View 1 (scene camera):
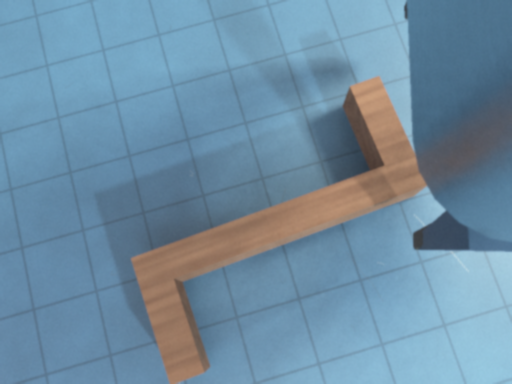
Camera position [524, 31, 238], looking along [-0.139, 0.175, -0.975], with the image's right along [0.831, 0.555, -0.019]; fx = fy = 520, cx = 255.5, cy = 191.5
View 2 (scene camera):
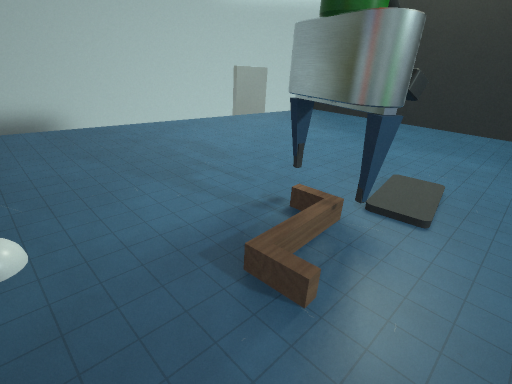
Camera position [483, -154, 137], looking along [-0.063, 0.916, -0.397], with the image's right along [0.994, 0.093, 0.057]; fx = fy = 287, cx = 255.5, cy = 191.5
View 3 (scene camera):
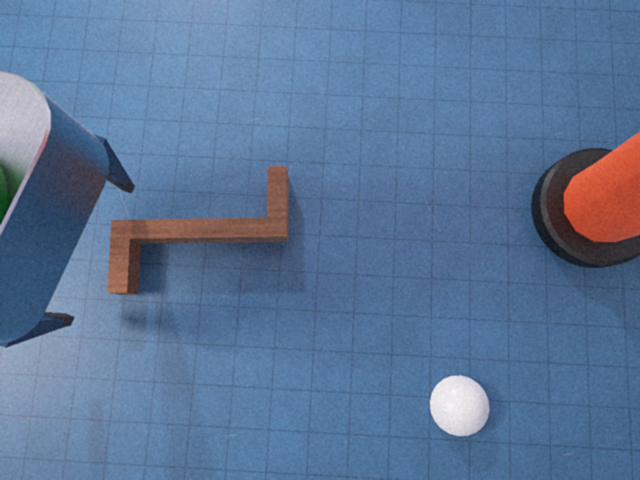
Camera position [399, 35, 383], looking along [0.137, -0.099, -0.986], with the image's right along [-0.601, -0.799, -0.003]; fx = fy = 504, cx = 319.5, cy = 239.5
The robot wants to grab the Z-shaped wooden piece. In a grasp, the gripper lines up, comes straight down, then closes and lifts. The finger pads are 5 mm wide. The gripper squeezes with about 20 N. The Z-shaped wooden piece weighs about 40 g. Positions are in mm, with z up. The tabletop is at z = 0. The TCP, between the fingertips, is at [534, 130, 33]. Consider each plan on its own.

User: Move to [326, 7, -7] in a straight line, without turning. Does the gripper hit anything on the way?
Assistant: Yes

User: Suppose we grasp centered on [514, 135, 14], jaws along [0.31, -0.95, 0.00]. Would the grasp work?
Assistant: No.

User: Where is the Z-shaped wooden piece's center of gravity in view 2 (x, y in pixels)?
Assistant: [301, 229]

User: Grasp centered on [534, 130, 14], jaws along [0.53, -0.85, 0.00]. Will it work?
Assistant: No

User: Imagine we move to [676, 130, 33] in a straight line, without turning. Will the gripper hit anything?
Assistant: No

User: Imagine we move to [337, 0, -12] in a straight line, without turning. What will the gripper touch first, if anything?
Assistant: The Z-shaped wooden piece

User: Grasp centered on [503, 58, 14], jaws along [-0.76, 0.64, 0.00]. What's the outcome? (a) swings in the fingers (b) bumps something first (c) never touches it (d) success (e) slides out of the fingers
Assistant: d

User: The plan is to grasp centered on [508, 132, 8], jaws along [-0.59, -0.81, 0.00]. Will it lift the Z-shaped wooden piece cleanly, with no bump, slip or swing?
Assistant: Yes.

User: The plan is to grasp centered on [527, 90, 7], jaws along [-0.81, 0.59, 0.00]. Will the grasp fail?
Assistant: No.
